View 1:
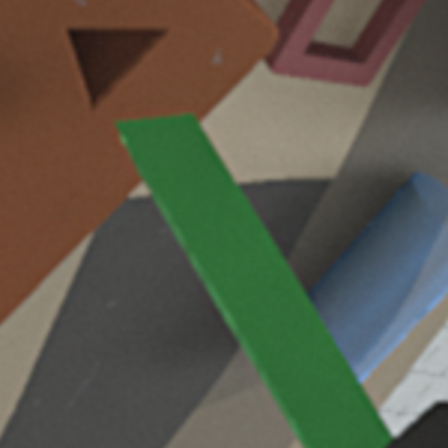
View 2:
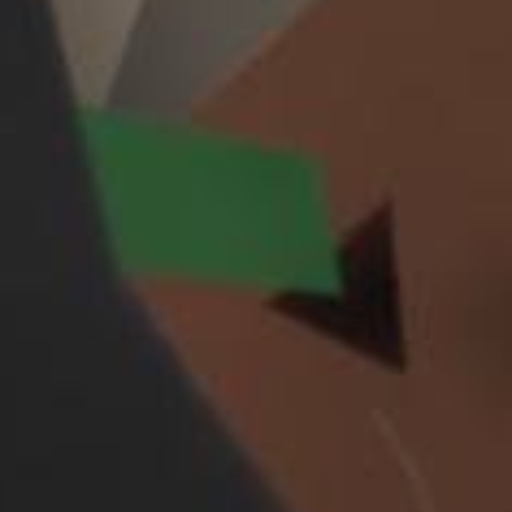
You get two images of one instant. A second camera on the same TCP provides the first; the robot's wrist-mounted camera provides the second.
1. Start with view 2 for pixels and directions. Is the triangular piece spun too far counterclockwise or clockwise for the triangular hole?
Counterclockwise

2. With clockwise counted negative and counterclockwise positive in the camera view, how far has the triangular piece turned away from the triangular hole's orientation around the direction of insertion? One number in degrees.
+6°

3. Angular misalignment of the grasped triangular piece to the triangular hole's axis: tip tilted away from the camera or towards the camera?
away

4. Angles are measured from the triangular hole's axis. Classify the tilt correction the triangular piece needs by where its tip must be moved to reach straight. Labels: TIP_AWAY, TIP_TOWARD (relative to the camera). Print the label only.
TIP_TOWARD

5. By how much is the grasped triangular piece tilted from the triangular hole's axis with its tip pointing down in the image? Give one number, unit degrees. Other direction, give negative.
2

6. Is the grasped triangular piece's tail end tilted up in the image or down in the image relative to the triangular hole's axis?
up
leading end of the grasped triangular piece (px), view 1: (148, 136)
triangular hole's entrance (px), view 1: (109, 57)
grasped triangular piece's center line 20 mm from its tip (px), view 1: (241, 289)
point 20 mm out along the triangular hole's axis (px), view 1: (210, 203)
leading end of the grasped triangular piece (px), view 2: (292, 233)
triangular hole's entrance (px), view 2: (352, 296)
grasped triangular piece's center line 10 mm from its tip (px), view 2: (210, 220)
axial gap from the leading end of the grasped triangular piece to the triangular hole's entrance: 7.4 mm
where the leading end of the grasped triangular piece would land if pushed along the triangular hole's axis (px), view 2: (351, 238)
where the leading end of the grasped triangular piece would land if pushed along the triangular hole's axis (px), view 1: (113, 84)

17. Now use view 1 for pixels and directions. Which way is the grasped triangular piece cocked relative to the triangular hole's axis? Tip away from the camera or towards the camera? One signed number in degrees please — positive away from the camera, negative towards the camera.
-1
